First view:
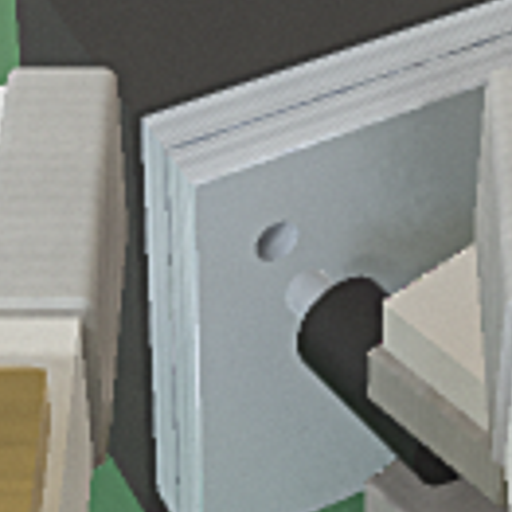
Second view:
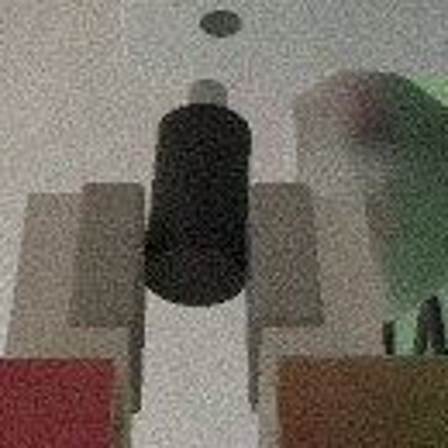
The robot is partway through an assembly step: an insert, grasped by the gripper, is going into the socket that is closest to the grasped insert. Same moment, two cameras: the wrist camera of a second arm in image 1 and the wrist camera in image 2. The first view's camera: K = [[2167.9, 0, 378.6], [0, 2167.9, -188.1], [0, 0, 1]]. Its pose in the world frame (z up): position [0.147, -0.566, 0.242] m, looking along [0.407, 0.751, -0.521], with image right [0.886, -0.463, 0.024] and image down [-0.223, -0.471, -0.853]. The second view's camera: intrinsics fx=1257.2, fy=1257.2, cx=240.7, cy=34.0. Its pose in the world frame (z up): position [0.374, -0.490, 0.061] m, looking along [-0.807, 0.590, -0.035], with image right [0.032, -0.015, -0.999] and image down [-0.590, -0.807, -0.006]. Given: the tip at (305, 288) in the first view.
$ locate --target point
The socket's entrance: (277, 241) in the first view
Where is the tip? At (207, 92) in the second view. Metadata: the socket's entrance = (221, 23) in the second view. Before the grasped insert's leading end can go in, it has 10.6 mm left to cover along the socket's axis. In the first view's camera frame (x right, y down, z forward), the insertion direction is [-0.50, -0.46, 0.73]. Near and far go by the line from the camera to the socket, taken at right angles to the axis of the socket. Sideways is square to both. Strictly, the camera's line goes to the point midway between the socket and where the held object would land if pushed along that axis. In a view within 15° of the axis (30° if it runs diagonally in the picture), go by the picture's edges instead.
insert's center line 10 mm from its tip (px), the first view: (353, 335)
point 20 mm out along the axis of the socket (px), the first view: (356, 345)
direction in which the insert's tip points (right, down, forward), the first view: [-0.59, -0.39, 0.71]
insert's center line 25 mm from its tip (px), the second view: (196, 244)
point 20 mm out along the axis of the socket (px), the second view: (222, 142)
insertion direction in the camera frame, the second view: [-0.02, -0.78, 0.62]
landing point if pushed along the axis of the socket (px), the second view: (207, 31)
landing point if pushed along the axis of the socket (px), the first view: (263, 234)
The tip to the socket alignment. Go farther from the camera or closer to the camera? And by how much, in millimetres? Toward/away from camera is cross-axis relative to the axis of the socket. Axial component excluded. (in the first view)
farther, 3 mm
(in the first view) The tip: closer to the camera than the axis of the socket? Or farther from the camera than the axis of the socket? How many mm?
closer, 3 mm
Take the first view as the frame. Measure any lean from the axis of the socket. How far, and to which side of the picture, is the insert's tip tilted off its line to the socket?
6.7° to the left
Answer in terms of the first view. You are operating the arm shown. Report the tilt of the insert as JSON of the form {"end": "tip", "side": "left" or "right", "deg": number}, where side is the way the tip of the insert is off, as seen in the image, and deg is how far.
{"end": "tip", "side": "left", "deg": 6.7}
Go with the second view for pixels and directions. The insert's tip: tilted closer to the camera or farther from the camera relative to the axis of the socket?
farther
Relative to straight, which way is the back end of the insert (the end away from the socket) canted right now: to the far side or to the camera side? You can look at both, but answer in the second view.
Camera side
